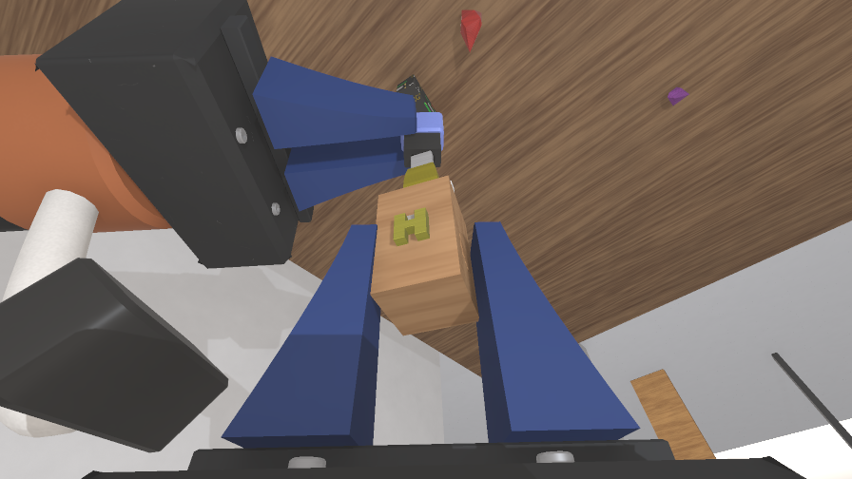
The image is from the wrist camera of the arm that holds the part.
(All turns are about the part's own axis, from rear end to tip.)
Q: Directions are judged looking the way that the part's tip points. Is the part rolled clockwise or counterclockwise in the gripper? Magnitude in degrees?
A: counterclockwise, 17.3 degrees
